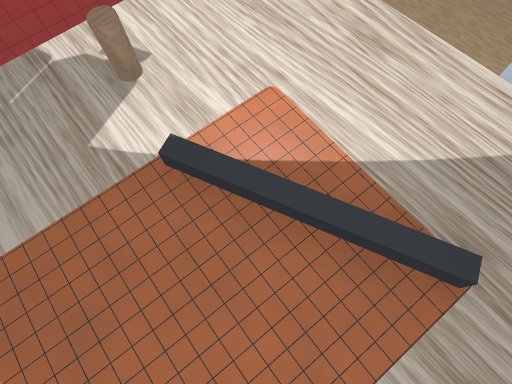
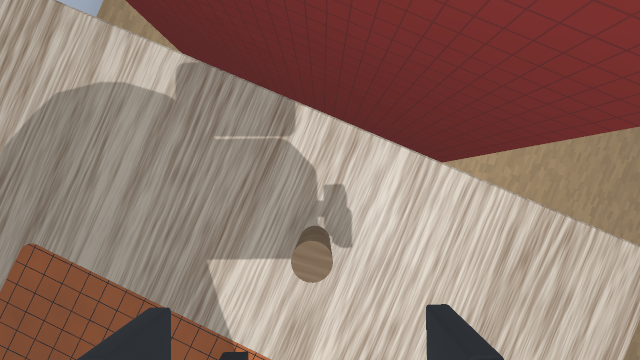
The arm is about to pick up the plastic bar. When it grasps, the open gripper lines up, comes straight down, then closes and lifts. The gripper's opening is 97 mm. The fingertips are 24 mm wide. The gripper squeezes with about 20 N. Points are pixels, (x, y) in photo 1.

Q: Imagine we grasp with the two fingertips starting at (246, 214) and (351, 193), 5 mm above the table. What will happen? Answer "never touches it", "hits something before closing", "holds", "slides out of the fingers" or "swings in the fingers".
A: holds
